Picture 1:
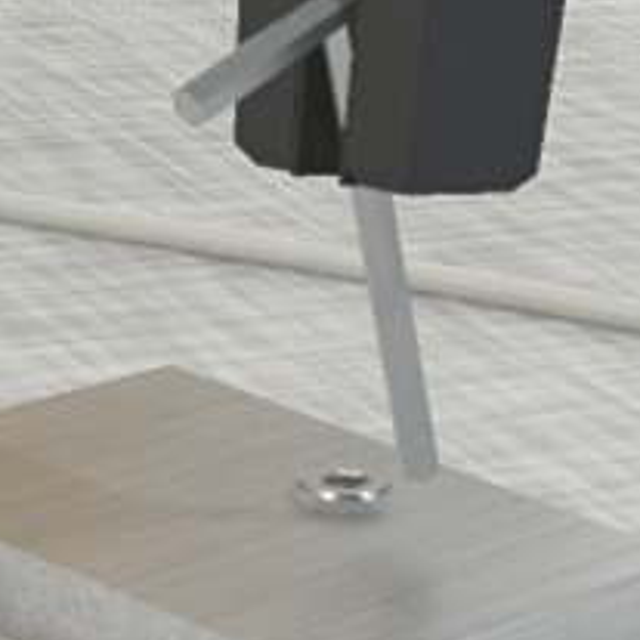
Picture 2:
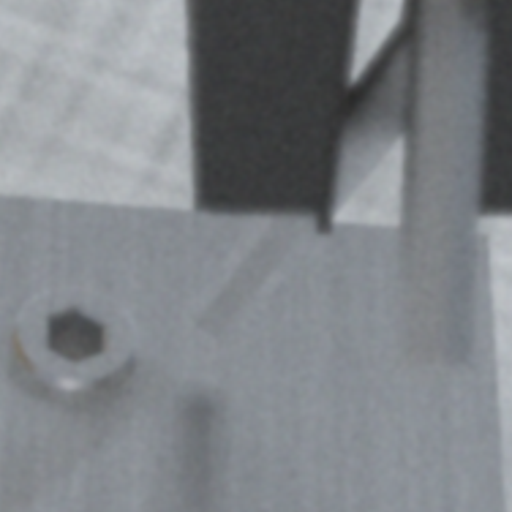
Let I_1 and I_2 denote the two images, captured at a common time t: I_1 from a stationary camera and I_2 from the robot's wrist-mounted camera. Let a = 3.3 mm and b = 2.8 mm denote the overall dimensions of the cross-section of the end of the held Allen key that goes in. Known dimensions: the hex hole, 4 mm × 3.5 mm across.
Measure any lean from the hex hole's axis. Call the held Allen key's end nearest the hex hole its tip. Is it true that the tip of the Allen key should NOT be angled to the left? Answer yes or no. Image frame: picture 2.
yes
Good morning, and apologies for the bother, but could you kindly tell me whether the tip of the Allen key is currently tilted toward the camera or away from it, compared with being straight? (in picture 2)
Away
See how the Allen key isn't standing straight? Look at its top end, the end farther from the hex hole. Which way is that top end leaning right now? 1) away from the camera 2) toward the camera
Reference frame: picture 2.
2
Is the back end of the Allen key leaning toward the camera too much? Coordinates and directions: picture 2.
Yes
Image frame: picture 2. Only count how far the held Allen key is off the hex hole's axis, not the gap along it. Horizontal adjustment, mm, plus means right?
-8.4 mm
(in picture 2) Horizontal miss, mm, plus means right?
8.4 mm
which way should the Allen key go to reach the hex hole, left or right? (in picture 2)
left
